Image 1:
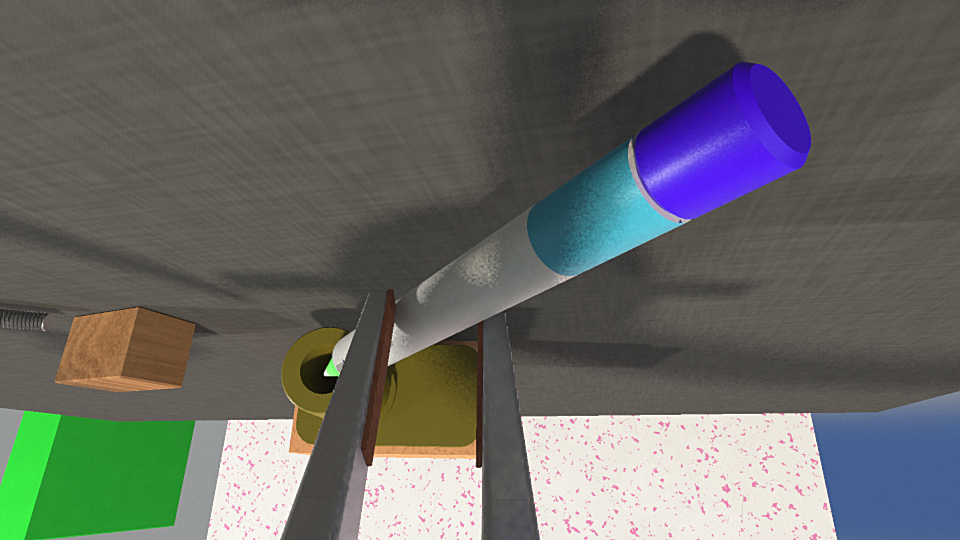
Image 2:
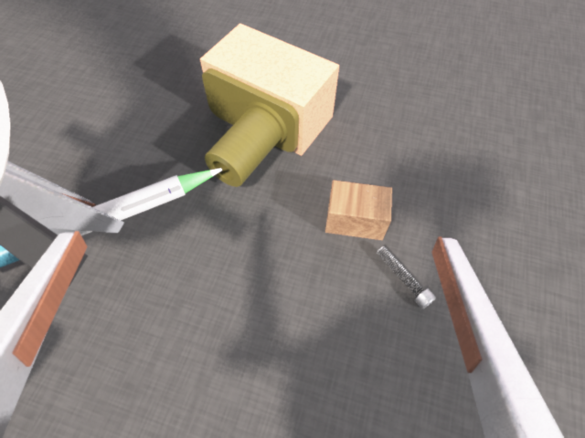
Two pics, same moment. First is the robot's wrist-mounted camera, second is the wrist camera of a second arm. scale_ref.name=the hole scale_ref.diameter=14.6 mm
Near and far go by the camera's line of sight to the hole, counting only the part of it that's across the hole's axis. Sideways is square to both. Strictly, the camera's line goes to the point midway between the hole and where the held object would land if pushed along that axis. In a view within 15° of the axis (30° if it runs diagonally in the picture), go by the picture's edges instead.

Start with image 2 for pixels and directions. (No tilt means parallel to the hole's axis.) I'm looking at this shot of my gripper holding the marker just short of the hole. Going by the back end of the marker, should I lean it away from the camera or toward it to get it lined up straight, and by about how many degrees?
Toward the camera, 19°
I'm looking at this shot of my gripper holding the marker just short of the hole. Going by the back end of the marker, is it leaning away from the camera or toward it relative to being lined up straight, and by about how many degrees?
Away from the camera, 19°
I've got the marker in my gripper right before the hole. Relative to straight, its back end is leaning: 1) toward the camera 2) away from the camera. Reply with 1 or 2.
2
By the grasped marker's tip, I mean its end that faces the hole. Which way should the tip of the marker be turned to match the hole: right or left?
Left
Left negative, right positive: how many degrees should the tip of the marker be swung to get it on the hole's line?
-26°
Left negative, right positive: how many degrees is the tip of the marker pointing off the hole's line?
26°
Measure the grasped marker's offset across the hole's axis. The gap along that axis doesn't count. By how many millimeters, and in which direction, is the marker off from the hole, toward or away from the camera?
1.1 mm toward the camera
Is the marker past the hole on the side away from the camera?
No
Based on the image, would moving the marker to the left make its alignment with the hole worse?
Yes
